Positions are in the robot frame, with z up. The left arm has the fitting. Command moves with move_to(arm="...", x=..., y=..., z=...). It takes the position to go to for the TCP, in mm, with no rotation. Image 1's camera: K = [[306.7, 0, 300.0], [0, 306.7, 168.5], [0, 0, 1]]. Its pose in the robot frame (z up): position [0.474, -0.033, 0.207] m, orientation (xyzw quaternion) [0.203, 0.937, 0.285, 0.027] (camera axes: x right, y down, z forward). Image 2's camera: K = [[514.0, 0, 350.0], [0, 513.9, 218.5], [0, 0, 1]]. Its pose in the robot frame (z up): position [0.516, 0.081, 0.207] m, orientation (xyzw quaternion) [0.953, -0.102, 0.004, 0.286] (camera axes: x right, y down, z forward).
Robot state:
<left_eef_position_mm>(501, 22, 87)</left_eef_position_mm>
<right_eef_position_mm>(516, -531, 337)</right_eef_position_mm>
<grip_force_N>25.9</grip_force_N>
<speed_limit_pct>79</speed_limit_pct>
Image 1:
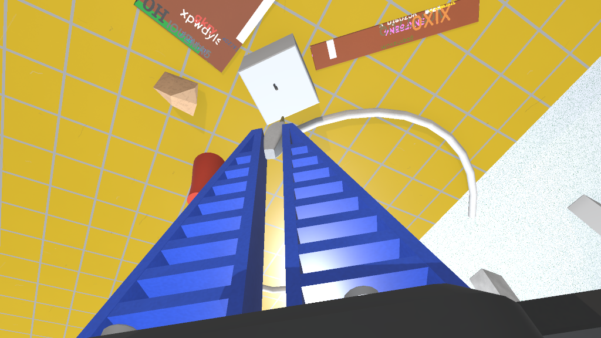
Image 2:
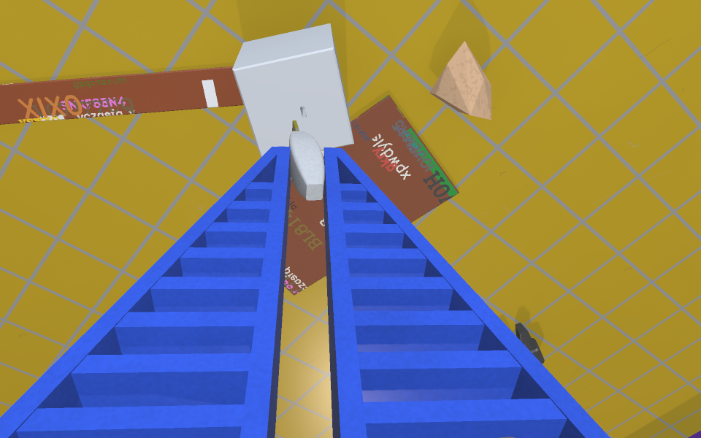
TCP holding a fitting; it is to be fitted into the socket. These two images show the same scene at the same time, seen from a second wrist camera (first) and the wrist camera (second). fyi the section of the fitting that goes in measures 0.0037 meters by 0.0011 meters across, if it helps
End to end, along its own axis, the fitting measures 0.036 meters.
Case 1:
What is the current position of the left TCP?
(501, 22, 87)
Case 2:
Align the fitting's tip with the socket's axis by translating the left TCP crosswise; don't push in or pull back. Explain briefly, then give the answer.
Now at (501, 22, 87)
Move by (1, -8, 0)
x: 501 + 1 = 502
y: 22 - 8 = 14
z: 87 + 0 = 87
Final answer: move_to(arm="left", x=502, y=14, z=87)
